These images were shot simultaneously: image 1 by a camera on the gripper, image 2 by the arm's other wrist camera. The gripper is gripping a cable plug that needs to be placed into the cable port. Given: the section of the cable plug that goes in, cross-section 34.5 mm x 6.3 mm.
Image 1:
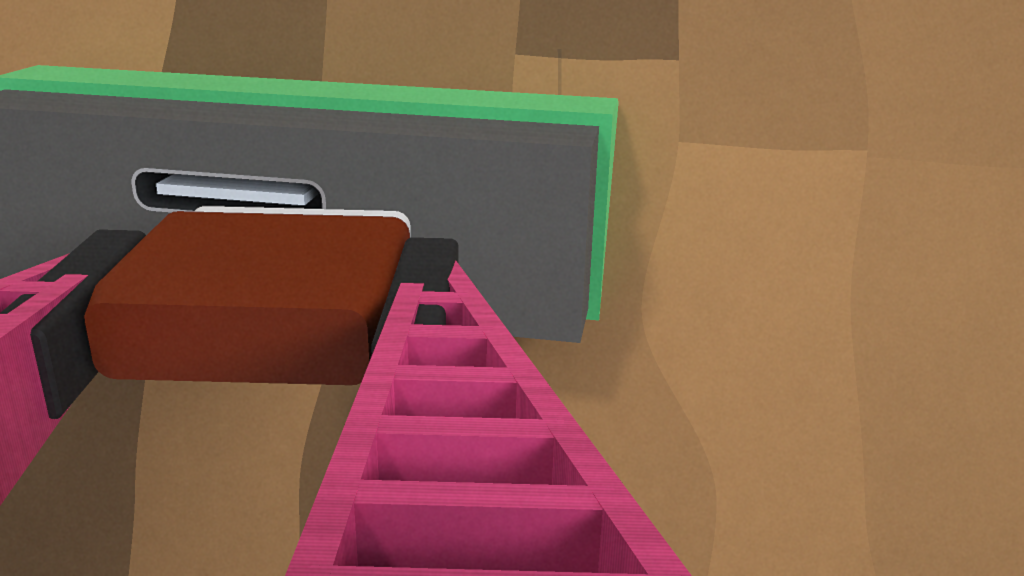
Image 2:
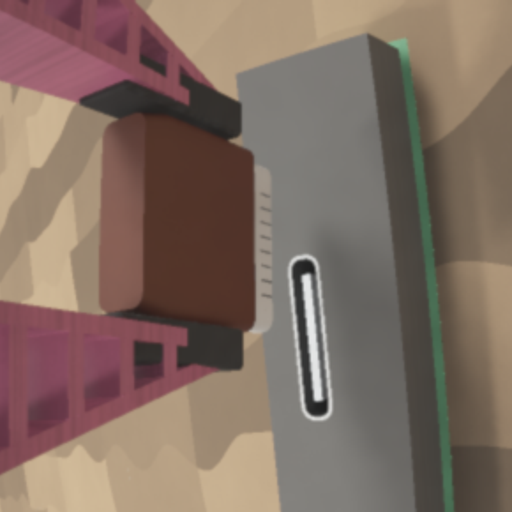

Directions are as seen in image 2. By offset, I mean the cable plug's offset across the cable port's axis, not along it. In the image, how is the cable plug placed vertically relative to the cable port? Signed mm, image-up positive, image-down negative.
+19 mm
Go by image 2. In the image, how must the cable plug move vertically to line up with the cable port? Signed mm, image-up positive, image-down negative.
-19 mm
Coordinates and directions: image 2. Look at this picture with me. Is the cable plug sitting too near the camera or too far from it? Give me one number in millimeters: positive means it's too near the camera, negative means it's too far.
-2 mm
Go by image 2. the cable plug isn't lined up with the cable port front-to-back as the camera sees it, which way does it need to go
forward, toward the camera
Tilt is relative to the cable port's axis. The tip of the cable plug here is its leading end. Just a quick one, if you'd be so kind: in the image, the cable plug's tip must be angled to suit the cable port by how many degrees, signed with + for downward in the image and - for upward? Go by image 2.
-9°
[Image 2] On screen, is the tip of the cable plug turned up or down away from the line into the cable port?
down
